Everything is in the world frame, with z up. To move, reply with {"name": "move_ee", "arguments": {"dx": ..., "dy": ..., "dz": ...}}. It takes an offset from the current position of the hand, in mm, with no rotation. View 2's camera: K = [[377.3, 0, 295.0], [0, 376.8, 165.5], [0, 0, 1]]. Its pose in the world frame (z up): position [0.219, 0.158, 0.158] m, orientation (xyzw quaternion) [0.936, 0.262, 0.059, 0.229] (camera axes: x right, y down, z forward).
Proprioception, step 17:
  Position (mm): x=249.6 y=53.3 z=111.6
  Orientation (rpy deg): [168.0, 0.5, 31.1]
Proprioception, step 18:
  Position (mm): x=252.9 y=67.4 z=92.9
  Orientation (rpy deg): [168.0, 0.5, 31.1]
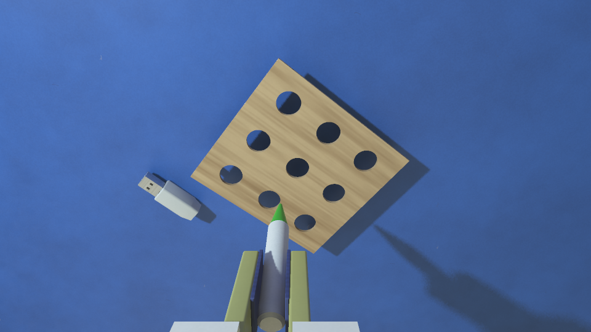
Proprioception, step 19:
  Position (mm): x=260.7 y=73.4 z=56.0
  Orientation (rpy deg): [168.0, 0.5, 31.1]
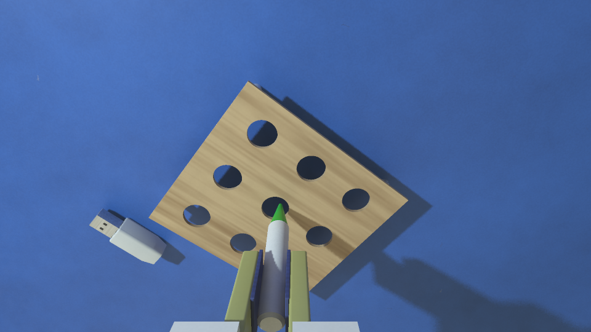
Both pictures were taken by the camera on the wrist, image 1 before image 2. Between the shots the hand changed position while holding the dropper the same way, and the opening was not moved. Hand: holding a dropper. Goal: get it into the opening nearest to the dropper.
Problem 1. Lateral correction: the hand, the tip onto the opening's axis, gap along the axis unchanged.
{"name": "move_ee", "arguments": {"dx": -1.0, "dy": -2.9, "dz": 0.0}}
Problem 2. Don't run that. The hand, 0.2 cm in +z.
{"name": "move_ee", "arguments": {"dx": 0.0, "dy": 0.0, "dz": 2.0}}
